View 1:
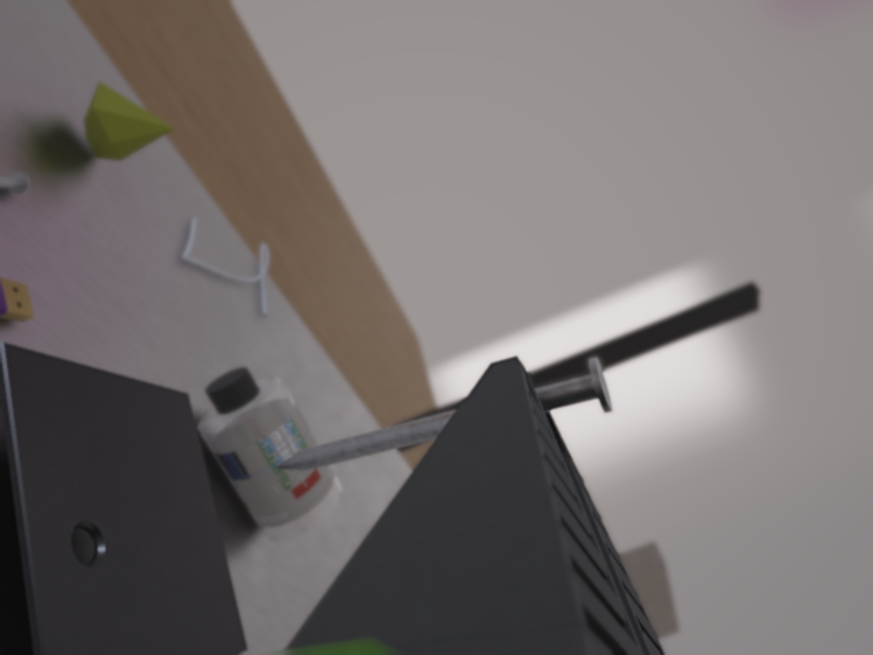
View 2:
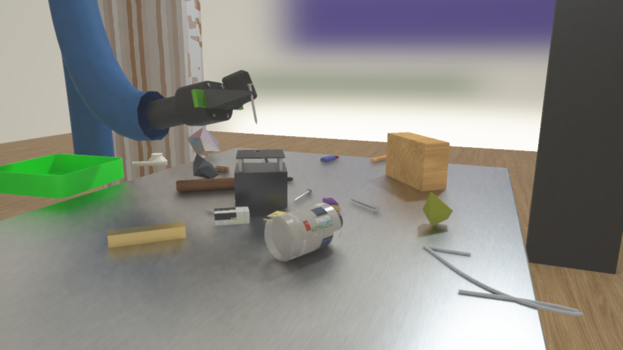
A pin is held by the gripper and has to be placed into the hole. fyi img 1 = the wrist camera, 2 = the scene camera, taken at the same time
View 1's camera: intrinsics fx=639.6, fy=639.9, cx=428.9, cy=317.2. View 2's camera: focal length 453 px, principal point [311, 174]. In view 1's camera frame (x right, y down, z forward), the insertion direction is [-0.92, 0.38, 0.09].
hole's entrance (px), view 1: [88, 543]
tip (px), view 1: [277, 466]
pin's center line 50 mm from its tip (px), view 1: [578, 390]
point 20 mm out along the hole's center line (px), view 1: [194, 501]
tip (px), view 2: [256, 124]
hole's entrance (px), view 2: [257, 151]
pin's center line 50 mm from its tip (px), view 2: [249, 87]
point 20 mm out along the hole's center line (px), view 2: [256, 136]
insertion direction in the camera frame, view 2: [-0.01, 0.97, 0.23]
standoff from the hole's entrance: 35.0 mm
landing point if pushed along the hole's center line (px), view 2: [257, 151]
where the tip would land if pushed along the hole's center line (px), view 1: [88, 542]

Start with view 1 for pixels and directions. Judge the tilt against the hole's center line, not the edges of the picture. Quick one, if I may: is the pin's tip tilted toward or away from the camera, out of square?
Away

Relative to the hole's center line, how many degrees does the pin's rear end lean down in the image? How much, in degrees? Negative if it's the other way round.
6

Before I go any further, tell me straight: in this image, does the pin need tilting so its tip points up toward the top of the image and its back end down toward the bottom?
No

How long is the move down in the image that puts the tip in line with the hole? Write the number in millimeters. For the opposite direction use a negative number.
0.2

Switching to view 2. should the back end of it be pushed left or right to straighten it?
right
